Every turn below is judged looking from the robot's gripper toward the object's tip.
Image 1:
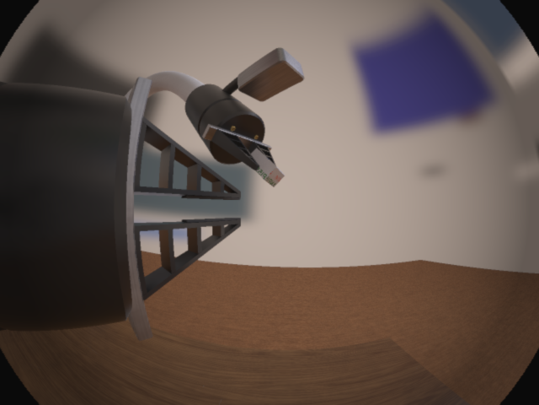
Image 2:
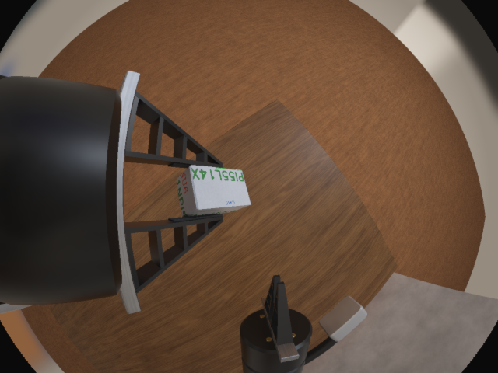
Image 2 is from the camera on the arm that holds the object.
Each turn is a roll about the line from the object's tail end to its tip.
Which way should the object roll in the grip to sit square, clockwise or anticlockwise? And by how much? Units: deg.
18.6 degrees clockwise
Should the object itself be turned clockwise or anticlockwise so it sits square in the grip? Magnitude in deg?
18.6 degrees clockwise
